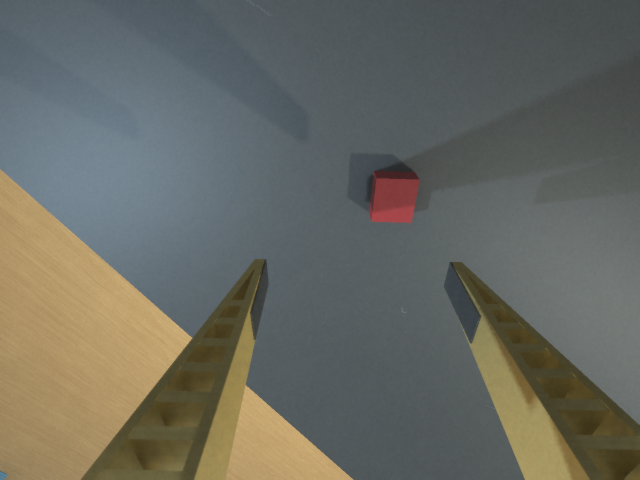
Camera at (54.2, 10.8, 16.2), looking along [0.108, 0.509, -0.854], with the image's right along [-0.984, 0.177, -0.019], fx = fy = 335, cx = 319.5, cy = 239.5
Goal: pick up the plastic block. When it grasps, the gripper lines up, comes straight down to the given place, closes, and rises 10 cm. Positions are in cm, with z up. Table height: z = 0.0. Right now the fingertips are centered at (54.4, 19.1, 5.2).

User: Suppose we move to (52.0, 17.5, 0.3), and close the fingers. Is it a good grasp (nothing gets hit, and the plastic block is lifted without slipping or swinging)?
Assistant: Yes

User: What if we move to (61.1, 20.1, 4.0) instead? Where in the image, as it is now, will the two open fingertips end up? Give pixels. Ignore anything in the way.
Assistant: (141, 291) and (293, 293)

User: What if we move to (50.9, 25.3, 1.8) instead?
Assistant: (363, 313) and (490, 315)
